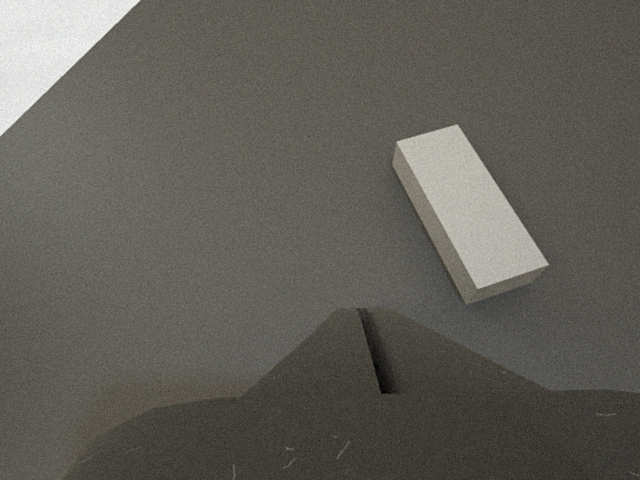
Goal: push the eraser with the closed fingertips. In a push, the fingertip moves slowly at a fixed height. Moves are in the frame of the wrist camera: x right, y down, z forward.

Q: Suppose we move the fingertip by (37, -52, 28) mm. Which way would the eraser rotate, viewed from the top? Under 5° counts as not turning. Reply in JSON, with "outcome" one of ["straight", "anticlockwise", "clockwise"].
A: {"outcome": "clockwise"}

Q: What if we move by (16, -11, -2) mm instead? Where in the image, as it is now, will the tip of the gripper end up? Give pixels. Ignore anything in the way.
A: (416, 292)

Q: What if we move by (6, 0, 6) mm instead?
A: (379, 325)
